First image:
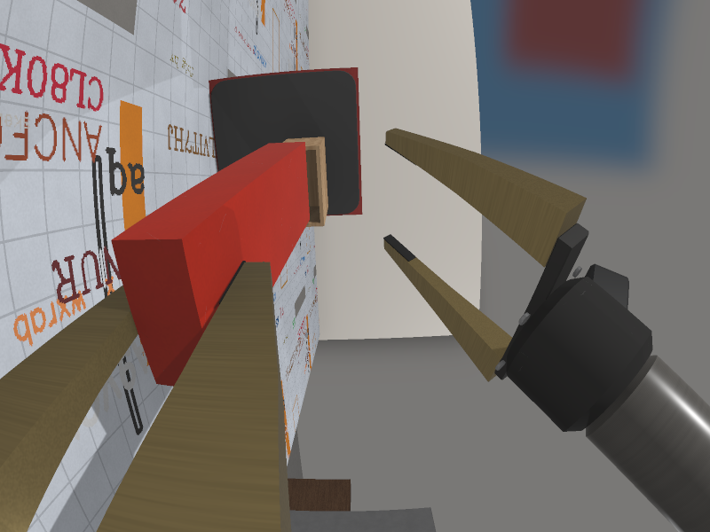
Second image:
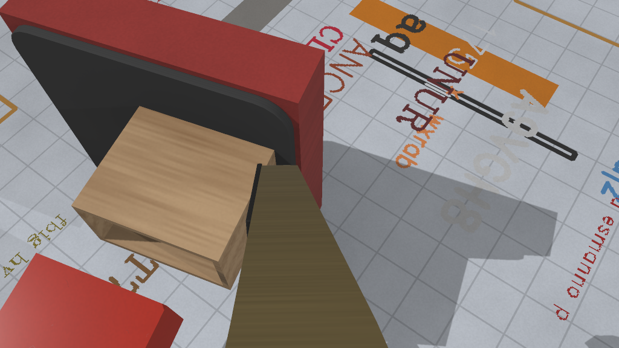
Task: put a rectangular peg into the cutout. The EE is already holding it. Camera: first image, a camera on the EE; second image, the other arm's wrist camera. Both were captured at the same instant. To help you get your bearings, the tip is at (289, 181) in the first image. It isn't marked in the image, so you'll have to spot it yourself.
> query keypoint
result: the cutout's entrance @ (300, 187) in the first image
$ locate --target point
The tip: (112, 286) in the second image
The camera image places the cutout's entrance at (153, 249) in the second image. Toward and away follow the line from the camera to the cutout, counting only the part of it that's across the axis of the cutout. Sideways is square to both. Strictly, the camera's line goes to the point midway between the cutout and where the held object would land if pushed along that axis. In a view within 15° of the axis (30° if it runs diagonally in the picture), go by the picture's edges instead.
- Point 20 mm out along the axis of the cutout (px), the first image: (295, 198)
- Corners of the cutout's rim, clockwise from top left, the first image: (279, 151), (315, 149), (320, 222), (286, 224)
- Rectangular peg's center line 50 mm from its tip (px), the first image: (259, 213)
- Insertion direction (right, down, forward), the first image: [0.00, -0.43, 0.90]
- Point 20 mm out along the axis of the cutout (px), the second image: (115, 315)
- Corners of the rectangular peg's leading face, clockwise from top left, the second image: (36, 252), (166, 305), (183, 319), (65, 271)
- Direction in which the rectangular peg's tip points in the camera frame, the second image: [0.36, -0.84, 0.40]
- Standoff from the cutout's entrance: 13.0 mm
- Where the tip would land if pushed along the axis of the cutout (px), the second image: (136, 246)
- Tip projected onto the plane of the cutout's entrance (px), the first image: (293, 176)
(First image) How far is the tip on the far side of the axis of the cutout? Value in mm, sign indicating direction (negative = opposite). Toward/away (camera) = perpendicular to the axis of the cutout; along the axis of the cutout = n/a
-3.8
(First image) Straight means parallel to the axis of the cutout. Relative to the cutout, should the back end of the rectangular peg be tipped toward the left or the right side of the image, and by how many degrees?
Toward the right side, 4 degrees
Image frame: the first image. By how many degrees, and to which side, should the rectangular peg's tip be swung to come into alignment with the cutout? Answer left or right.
4 degrees, left
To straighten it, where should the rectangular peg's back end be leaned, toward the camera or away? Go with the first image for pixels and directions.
It should be leaned toward the camera.
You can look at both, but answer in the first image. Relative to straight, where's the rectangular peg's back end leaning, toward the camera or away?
It's leaning away from the camera.
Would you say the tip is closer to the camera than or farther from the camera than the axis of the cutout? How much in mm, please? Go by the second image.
Farther, 5.8 mm
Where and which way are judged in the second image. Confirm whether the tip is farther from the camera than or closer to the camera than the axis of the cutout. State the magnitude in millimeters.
Farther, 5.8 mm
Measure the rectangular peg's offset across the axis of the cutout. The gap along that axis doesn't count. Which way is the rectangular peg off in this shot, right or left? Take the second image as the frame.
It's off to the left.
